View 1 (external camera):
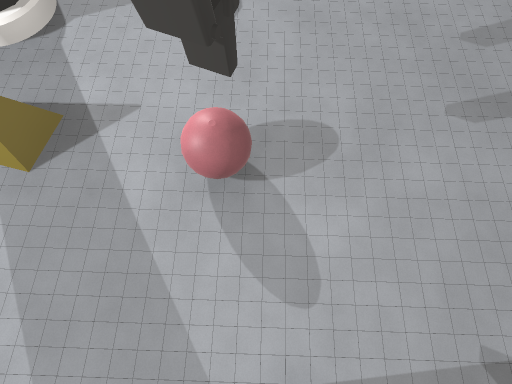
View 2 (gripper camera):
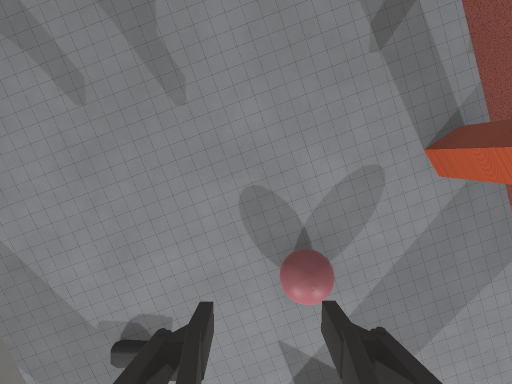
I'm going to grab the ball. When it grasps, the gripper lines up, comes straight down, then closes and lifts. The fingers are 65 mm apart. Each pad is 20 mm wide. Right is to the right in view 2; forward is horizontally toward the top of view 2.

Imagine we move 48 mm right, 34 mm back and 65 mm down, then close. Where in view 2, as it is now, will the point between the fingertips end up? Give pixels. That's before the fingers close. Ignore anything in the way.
(318, 308)

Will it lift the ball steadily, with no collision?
No
